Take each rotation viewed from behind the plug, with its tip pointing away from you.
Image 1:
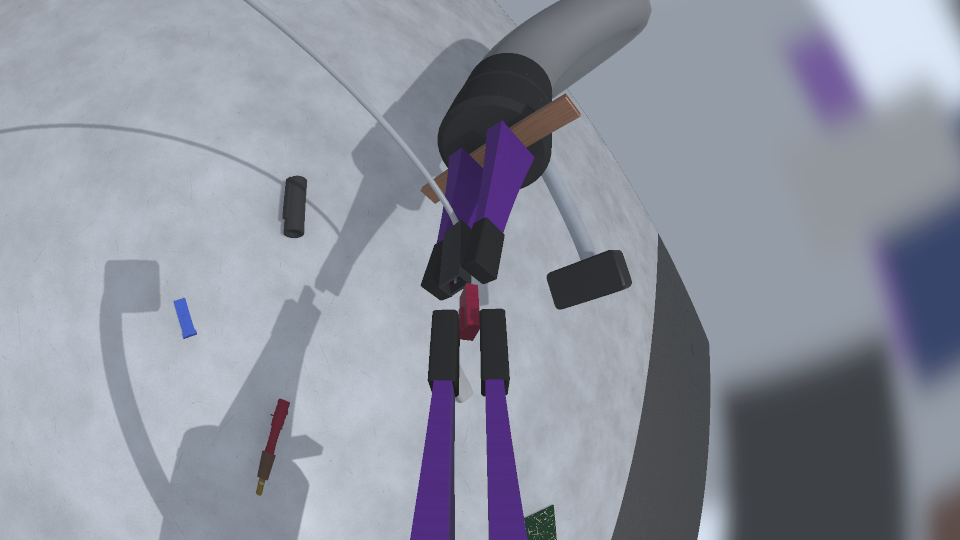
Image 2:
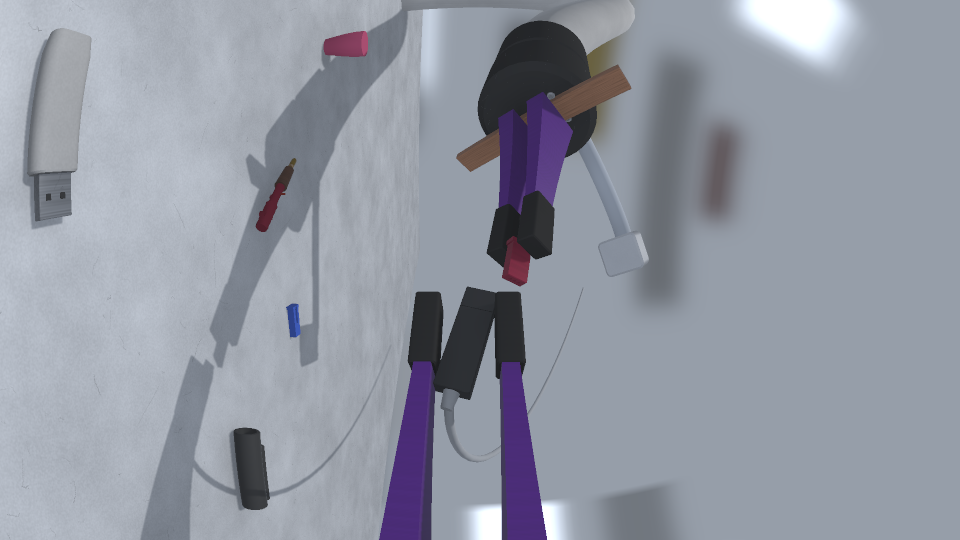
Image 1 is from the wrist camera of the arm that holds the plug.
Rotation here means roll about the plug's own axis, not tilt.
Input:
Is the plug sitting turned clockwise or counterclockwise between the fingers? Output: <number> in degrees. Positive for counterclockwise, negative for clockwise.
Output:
-18
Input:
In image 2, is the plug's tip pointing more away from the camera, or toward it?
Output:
Toward
